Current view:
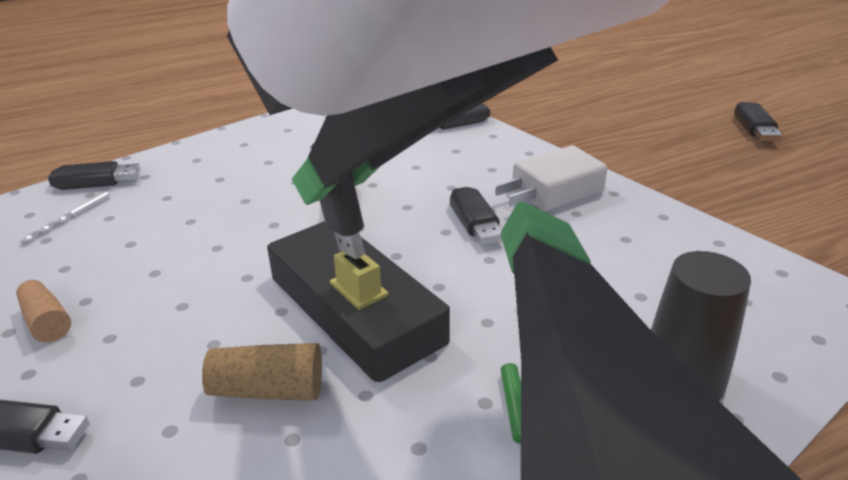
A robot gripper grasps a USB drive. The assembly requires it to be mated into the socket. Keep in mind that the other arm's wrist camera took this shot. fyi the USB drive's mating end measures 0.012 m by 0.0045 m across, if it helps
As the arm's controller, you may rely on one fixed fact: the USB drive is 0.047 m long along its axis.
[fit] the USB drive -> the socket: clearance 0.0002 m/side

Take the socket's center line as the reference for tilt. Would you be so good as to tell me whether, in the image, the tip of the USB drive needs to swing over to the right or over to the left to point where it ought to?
It needs to swing 8° over to the left.
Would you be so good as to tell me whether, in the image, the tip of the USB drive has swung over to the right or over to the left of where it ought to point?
It has swung 8° over to the right.
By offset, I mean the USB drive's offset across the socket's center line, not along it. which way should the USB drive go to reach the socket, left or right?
right
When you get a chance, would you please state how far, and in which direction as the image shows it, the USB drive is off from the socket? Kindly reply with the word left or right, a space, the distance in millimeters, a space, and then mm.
left 1.5 mm
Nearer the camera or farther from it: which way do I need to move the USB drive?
Nearer the camera.
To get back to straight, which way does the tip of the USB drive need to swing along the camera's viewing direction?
Away from the camera
